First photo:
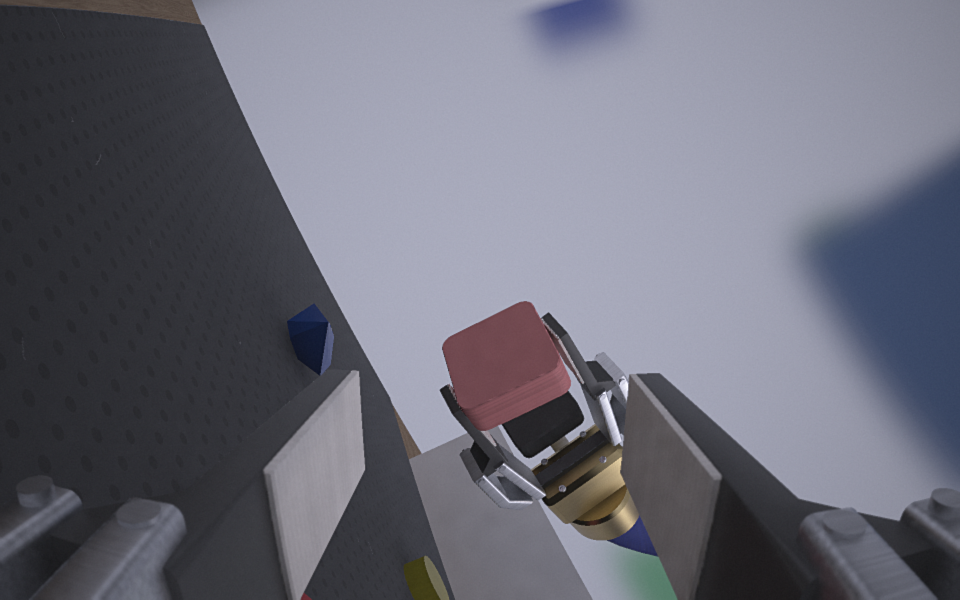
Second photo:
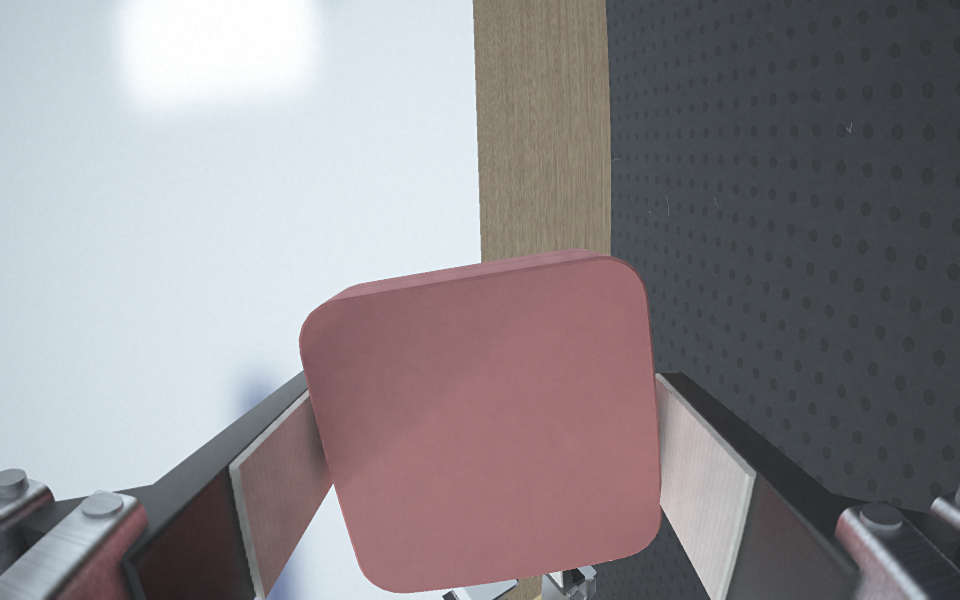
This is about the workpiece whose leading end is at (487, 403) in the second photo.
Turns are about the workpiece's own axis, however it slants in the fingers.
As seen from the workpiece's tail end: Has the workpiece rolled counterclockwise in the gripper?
yes
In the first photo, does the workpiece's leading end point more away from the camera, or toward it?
toward
